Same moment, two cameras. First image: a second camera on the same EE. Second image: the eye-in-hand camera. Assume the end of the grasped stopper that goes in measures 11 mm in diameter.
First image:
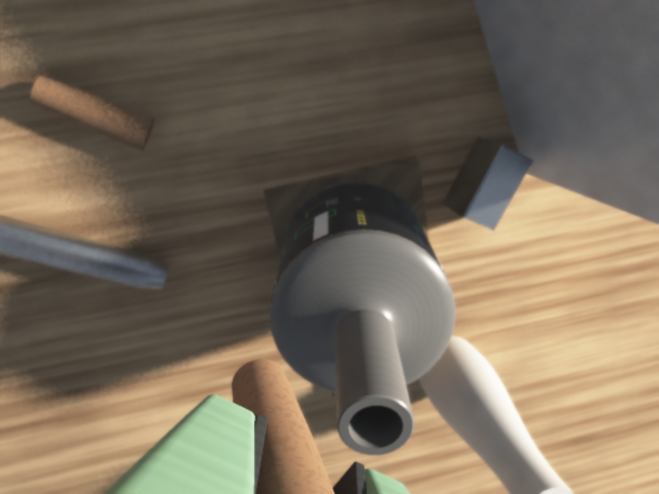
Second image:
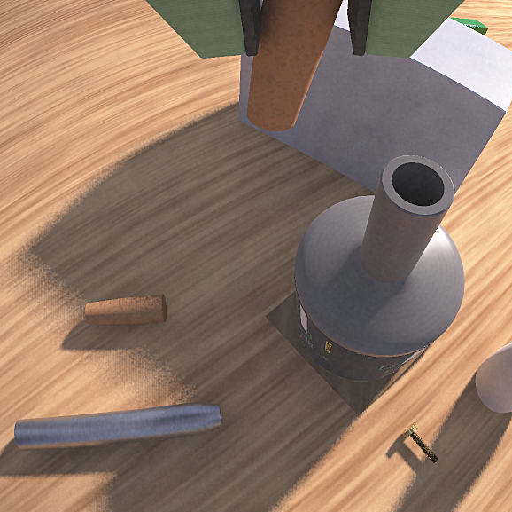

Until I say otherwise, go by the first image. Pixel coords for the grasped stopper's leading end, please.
(258, 381)
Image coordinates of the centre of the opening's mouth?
(375, 427)
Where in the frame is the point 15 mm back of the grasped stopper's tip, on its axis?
(275, 446)
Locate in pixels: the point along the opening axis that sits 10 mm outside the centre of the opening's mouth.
(380, 464)
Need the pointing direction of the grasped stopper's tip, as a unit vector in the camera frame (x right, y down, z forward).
[-0.28, -0.38, 0.88]
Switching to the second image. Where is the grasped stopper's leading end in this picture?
(271, 116)
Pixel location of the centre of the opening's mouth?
(418, 183)
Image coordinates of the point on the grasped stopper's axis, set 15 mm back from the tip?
(289, 46)
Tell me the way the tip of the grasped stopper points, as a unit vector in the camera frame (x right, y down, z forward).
[-0.25, 0.40, 0.88]
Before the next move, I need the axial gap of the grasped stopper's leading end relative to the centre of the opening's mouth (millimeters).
12.1
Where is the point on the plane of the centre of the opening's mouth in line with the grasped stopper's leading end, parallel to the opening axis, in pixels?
(275, 157)
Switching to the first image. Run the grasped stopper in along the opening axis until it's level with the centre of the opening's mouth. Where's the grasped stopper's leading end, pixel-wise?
(266, 342)
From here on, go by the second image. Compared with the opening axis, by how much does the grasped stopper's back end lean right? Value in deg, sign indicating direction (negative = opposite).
13
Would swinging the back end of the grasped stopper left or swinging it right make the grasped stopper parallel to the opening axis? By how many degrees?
13° left
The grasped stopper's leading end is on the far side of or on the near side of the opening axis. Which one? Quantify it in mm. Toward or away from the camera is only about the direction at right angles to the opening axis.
1.3 mm to the far side
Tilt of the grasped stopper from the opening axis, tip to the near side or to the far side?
Near side
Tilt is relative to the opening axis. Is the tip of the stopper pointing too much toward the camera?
Yes
